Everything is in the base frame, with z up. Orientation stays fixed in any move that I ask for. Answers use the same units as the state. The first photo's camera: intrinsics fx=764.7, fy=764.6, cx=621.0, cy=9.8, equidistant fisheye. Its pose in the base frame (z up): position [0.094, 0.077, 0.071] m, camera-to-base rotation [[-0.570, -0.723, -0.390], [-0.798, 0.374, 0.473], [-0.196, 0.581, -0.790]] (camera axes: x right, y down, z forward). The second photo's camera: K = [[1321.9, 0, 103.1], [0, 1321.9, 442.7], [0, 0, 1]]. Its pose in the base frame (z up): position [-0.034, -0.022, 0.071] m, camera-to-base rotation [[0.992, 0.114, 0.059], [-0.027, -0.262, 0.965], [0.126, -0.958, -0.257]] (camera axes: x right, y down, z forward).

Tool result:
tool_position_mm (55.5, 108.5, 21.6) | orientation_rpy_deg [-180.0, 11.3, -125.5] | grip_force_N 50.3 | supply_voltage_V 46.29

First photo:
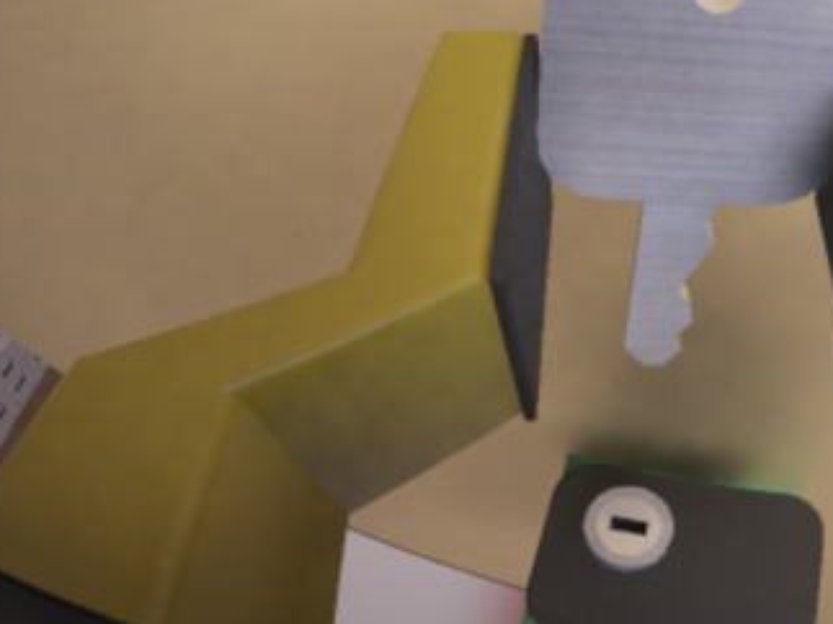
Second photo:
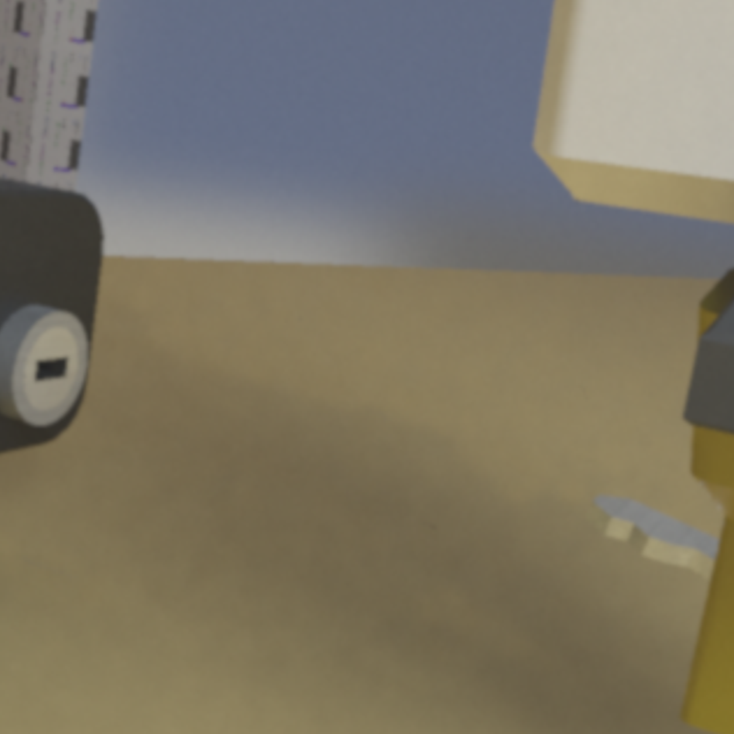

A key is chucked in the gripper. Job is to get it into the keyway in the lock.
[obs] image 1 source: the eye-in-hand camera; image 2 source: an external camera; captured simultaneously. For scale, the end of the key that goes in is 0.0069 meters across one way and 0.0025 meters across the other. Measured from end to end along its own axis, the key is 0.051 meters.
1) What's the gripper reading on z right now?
21.6
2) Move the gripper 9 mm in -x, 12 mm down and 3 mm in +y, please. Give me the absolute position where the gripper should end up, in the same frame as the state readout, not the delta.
(46.5, 111.5, 9.6)
